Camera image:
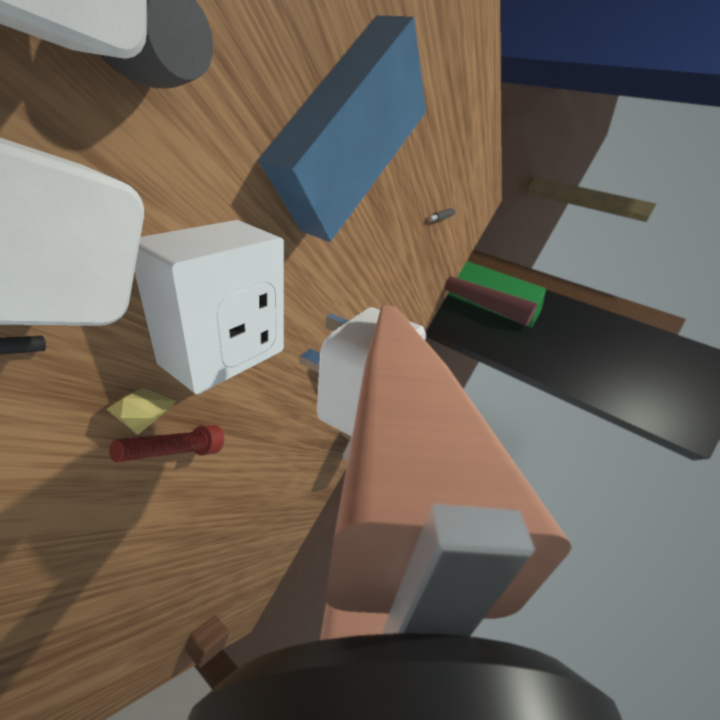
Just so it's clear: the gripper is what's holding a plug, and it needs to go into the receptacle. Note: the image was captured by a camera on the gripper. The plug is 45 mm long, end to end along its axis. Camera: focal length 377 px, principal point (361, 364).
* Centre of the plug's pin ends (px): (314, 348)
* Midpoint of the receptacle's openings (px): (249, 325)
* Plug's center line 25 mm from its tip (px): (359, 369)
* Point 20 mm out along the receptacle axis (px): (276, 341)

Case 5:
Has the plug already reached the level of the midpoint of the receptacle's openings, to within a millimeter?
No
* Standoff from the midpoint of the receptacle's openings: 41.0 mm
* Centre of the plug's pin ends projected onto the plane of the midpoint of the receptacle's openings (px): (255, 315)
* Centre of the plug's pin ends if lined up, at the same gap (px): (307, 359)

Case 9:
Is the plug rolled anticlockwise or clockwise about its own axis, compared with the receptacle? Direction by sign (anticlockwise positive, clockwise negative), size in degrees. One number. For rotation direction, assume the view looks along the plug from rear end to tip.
0

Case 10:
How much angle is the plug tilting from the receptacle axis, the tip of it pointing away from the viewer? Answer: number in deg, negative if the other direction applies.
-4

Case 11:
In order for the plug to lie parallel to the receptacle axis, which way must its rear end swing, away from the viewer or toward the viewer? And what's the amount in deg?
Toward, 4°

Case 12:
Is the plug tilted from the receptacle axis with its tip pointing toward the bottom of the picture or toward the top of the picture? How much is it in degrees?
Down, 4°

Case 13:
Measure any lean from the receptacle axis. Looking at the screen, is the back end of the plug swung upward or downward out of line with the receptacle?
upward
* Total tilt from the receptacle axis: 6°
